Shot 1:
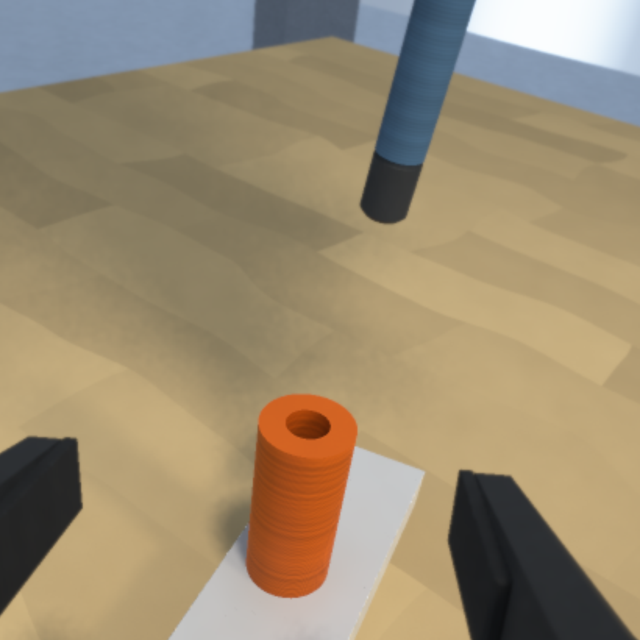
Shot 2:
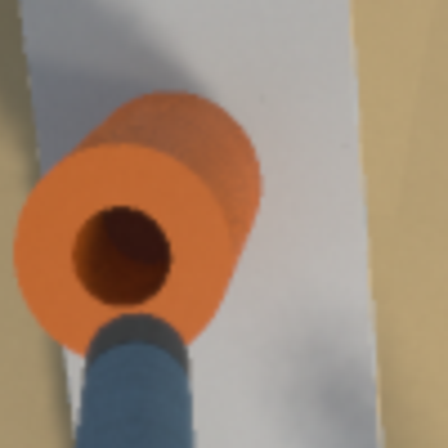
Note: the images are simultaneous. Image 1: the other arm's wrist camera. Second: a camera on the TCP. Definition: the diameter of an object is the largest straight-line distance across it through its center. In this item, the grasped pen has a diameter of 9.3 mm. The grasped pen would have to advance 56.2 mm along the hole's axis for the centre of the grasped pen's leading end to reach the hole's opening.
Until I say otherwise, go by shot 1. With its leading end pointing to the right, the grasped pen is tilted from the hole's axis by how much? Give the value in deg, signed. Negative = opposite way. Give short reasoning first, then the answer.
Leading end at [381, 214]
30 mm back along its center line: [432, 43]
If it were straight, that would be at [415, 37]
The difference has a component of 16.8 px to the right
At about 6.17 px/mm, that's 16.8 / 6.17 = 2.7 mm
Its back end leans asin(2.7 / 30) = 5° that way, so its leading end points to the left
Final answer: -5

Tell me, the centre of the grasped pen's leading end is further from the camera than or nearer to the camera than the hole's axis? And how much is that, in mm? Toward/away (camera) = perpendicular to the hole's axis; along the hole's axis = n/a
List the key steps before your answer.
Shot 1: leading end at [381, 214], hole at [308, 424]
Shot 2: leading end at [137, 361], hole at [121, 257]
Let g be the gap along the axis, d the offset away from shot 1's camera, and s the offset to the right in shot 1
s ≈ 8.1 mm
In shot 1 it looks 42.0 mm out along the axis: 0.77 g + 0.63 d - 0.02 s = 42.0
In shot 2 it looks 6.3 mm across the axis (right is positive): -0.84 d + 0.54 s = 6.3
Solving: g = 56.6 mm, d = -2.3 mm
Final answer: 2.3 mm nearer

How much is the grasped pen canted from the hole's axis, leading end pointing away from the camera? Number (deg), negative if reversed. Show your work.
If it were straight, the grasped pen would be seen about 68° from end-on
It's seen about 64° from end-on
Its back end leans 68 - 64 = 4° nearer to the camera, so its leading end points further from the camera
Final answer: +4
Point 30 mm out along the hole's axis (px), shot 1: [323, 319]
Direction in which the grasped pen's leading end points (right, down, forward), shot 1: [-0.17, 0.68, 0.72]
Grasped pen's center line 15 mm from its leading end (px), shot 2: [136, 407]
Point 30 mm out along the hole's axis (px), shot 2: [85, 310]
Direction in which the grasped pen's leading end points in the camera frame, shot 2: [-0.01, -0.42, 0.91]
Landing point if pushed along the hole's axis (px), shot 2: [195, 250]
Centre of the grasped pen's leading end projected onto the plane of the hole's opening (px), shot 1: [339, 435]
